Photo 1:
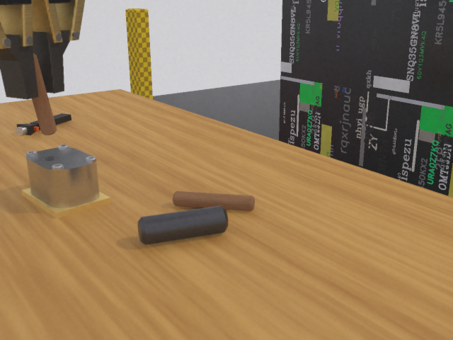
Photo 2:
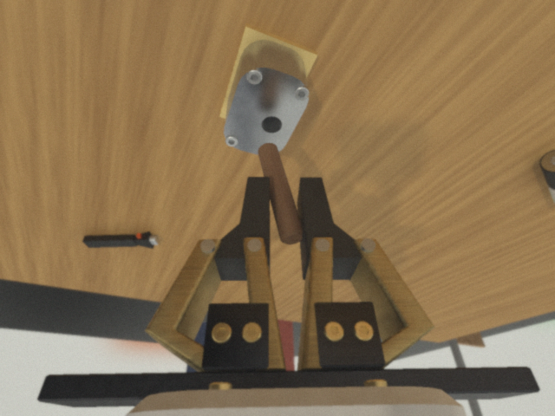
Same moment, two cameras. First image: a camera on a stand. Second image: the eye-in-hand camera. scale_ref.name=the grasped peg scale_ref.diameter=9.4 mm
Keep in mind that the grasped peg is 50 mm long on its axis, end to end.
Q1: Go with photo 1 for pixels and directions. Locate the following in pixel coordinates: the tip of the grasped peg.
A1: [49, 133]
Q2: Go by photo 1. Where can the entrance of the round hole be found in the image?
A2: [51, 158]
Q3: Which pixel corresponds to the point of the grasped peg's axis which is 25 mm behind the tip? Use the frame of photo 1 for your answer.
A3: [39, 95]
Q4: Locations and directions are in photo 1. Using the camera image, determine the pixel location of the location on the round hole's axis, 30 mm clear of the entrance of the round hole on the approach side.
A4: [45, 111]
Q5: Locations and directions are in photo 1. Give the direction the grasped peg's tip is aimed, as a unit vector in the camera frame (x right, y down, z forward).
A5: [0.10, 0.87, 0.48]
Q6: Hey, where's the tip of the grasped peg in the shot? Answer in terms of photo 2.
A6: [267, 148]
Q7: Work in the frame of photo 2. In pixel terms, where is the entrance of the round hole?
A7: [271, 124]
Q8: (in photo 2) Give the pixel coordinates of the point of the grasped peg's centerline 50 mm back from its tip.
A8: [293, 239]
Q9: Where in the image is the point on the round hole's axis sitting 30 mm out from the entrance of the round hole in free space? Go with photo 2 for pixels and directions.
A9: [272, 168]
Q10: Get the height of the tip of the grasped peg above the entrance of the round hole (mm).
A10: 15.9 mm
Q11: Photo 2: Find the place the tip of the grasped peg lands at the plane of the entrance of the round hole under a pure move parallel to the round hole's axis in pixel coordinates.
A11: [267, 126]
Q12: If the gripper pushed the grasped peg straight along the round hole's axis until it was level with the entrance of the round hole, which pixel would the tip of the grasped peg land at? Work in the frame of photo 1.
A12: [52, 157]
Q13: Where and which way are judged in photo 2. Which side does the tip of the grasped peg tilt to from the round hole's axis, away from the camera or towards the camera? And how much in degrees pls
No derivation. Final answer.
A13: 0°
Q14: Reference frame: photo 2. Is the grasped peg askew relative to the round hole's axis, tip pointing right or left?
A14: Left
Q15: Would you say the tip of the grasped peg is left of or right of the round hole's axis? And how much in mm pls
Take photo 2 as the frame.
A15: Left, 2.2 mm
